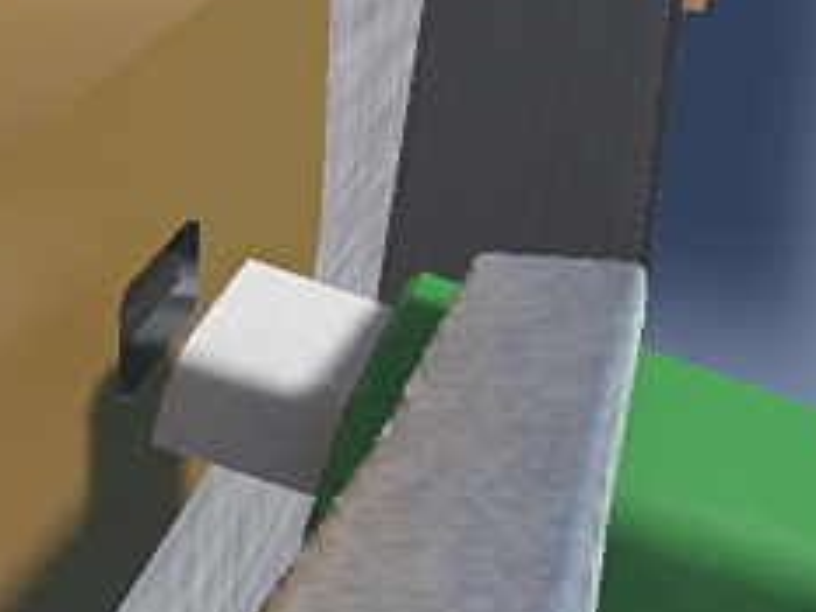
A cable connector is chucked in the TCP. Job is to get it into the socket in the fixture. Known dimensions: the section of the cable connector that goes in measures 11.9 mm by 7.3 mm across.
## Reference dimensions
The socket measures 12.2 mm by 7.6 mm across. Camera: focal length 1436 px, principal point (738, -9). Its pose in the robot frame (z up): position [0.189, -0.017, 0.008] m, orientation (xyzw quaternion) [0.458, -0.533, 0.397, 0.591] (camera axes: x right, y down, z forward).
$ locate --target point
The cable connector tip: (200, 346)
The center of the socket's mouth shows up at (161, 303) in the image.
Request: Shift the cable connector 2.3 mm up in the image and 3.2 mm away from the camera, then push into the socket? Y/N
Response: No. Swing the cable connector's back end 12° up in the image and 8° towards the camera, pivoting on its tip. Then make that move, and slide it straight in.
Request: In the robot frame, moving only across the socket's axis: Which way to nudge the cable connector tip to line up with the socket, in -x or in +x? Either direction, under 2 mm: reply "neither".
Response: neither
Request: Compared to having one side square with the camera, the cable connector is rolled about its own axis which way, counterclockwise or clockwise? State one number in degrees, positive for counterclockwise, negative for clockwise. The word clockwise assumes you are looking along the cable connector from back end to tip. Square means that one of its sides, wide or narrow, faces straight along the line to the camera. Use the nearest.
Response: 34
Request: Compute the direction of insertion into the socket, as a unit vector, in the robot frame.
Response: [0.00, 0.00, -1.00]
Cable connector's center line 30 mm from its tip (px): (670, 503)
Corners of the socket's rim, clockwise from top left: (199, 207), (197, 310), (119, 409), (119, 294)
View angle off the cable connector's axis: 81°
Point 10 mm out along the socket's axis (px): (321, 321)
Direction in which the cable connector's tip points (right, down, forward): [-0.93, -0.35, -0.09]
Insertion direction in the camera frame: [-0.99, -0.12, -0.01]
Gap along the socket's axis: 3.9 mm
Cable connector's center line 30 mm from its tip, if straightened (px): (697, 403)
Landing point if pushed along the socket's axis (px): (135, 338)
